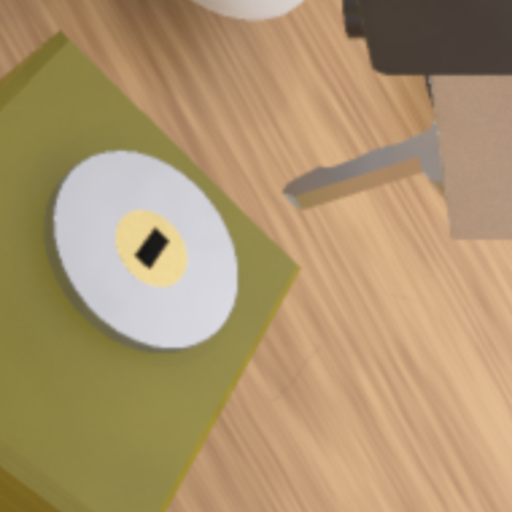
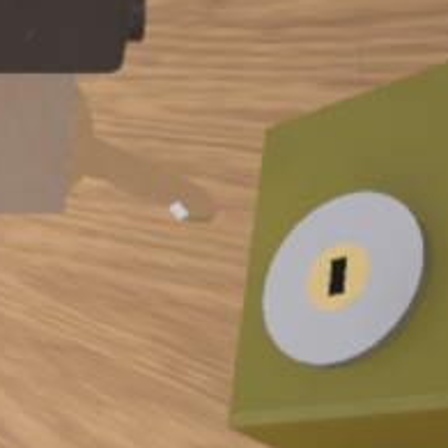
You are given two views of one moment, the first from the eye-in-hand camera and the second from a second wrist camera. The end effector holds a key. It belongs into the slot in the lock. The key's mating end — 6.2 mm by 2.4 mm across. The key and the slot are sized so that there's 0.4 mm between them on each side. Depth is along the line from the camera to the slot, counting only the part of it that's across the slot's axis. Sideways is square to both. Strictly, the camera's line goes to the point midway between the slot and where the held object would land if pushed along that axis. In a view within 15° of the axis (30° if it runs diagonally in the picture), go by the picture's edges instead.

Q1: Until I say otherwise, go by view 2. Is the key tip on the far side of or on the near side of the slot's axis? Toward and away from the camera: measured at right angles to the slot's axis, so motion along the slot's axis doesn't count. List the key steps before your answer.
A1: View 2: tip at [212, 215], slot at [337, 276]
View 1: tip at [289, 194], slot at [152, 248]
Let g be the gap along the axis, d the offset away from view 2's camera, and s the offset downward in view 2
s ≈ 2.2 mm
In view 2 it looks 20.8 mm out along the axis: 0.69 g + 0.72 d - 0.01 s = 20.8
In view 1 it looks 3.2 mm across the axis (down is positive): 0.95 d + 0.32 s = 3.2
Solving: g = 27.4 mm, d = 2.6 mm
Answer: Far side
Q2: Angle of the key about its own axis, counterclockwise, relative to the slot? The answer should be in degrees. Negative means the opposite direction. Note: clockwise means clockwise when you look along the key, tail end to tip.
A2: 3
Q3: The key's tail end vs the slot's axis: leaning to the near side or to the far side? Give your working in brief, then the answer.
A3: Tip at [212, 215]
20 mm back along its center line: [106, 165]
If it were straight, that would be at [120, 159]
The difference has a component of 10.3 px to the far side
At about 3.64 px/mm, that's 10.3 / 3.64 = 2.8 mm
Its tail end leans asin(2.8 / 20) = 8° that way, so its tip points to the near side
Answer: Far side
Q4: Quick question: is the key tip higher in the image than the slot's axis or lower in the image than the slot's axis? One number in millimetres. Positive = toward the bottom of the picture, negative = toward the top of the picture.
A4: 2.2
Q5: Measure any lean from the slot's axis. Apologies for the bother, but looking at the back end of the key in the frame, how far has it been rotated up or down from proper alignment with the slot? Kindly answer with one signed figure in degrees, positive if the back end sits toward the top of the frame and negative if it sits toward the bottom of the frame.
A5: -6°
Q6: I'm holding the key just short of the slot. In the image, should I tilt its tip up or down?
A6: Down
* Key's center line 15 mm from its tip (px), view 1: [377, 165]
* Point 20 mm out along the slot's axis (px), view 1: [238, 197]
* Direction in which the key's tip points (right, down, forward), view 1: [-0.87, 0.20, 0.45]
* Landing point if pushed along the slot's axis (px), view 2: [320, 281]
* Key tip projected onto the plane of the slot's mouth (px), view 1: [169, 263]
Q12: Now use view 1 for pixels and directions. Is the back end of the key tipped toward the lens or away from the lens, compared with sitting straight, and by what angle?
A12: Away from the lens, 3°
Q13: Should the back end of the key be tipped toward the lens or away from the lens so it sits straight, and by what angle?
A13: Toward the lens, 3°
